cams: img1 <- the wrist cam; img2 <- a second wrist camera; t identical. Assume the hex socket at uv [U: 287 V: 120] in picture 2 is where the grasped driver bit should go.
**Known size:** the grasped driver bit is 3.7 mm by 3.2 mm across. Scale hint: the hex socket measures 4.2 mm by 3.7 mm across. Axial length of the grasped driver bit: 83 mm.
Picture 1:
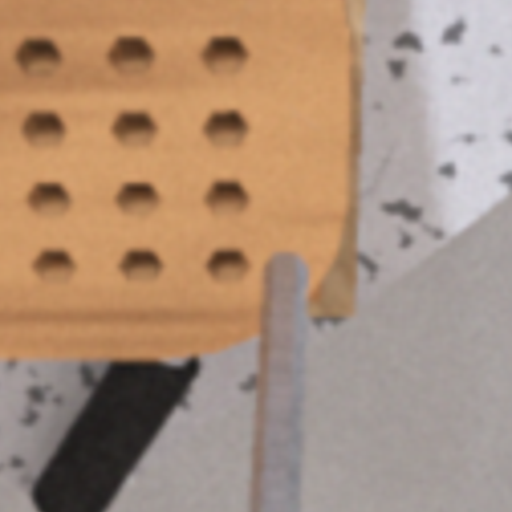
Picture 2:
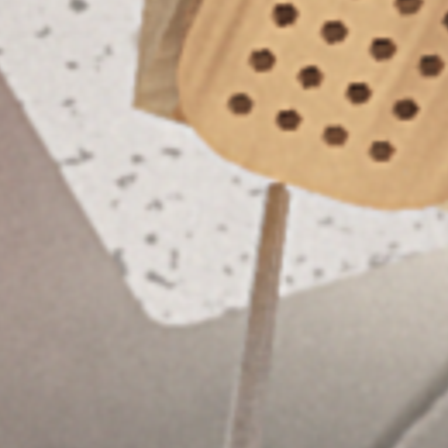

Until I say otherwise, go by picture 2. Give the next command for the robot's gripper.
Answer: Tilt the grasped driver bit's back end 6° right and 6° farther from the camera, pivoting on its tip. Shift the grasped driver bit 2.0 mm right and 4.6 mm closer to the camera. Then guide it straight in.
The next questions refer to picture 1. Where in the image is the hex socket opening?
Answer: (226, 199)
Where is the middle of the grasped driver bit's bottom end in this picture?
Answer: (285, 265)
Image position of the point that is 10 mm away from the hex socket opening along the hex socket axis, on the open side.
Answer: (225, 266)
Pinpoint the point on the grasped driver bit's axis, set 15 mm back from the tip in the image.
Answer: (279, 399)
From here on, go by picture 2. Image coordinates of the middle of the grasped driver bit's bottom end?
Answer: (277, 192)
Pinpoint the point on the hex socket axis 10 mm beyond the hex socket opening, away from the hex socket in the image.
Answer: (290, 163)
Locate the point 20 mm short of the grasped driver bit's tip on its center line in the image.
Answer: (265, 281)
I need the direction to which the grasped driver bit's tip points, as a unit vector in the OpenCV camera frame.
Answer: [0.11, -0.44, 0.89]
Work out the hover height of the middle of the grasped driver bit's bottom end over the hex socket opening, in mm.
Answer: 10.1
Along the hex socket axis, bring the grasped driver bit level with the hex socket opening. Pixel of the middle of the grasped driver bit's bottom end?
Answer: (275, 147)
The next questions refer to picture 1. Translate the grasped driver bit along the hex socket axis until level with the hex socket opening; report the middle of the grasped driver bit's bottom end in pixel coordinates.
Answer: (284, 196)
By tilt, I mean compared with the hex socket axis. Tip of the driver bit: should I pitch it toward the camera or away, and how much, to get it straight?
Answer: Away, 8°
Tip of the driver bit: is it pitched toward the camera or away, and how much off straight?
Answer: Toward, 8°
